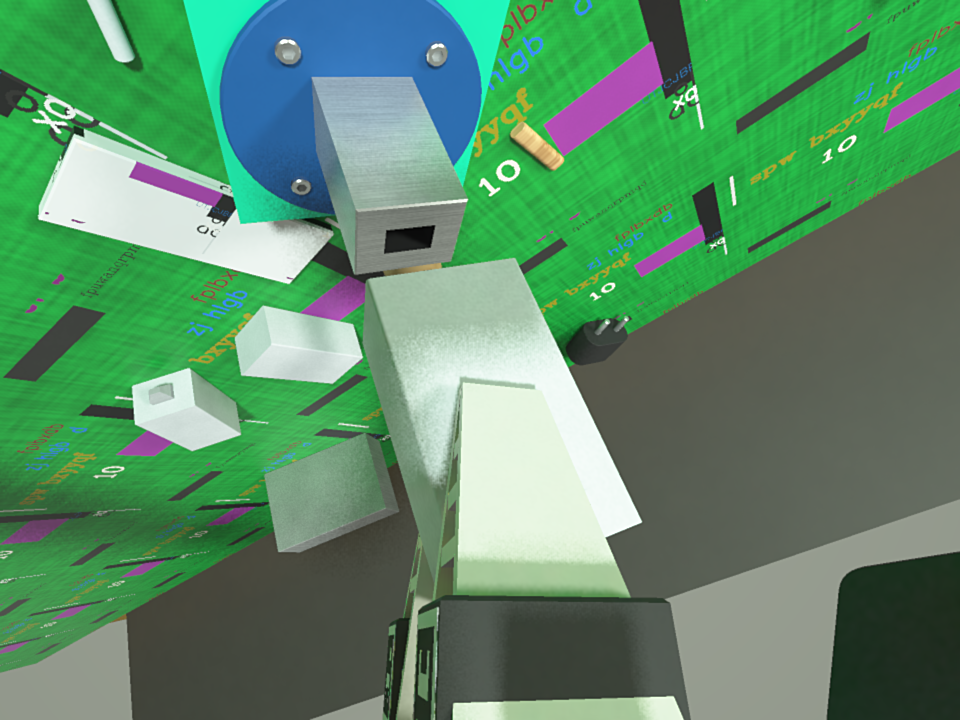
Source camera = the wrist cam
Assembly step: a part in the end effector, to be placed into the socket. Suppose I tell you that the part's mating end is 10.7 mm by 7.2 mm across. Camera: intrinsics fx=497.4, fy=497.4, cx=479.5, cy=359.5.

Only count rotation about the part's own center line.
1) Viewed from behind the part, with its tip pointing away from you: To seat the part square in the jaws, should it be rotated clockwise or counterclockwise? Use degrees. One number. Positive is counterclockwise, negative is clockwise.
0.0
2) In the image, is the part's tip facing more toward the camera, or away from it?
Away
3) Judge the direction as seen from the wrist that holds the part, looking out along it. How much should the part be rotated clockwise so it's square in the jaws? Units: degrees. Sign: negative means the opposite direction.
0.0
